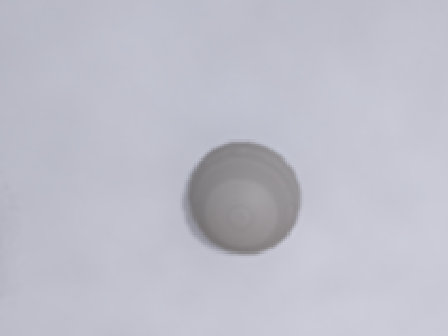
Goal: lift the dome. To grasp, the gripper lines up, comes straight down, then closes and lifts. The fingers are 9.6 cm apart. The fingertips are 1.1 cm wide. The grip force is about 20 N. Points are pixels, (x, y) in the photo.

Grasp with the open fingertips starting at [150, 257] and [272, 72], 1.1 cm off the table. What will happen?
A finger catches its edge, and pushes it aside.
